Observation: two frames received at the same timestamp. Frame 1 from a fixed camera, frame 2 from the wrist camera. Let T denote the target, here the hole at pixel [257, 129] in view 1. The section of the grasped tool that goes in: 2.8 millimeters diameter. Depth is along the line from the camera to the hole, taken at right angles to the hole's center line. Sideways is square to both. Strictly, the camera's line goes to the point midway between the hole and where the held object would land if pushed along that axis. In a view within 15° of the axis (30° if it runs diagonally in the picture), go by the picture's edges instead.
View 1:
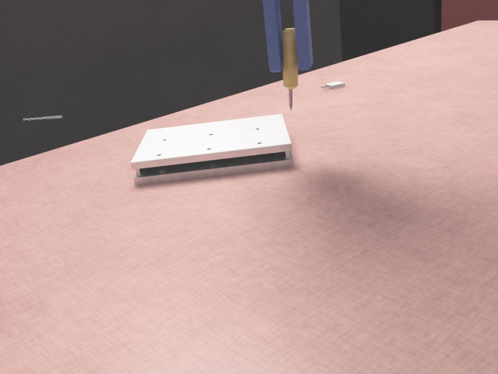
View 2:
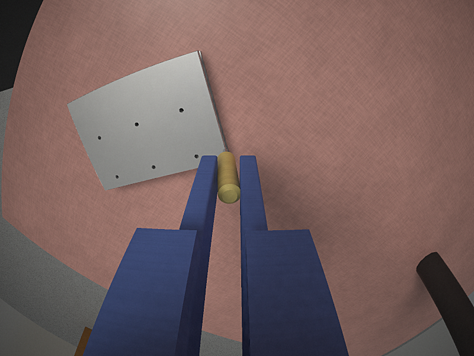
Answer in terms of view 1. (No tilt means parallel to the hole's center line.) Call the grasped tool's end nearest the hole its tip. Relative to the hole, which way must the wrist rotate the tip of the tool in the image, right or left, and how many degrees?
Right, 5 degrees

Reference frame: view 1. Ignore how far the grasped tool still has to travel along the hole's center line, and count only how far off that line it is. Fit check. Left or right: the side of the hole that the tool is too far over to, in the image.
Right

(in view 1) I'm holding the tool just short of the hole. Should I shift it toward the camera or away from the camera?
I should shift it away from the camera.

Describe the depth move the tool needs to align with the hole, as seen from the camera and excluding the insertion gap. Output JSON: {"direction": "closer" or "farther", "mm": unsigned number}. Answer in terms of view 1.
{"direction": "farther", "mm": 28.8}

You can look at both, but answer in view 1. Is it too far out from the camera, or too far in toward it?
Too far in toward the camera, 28.8 mm.
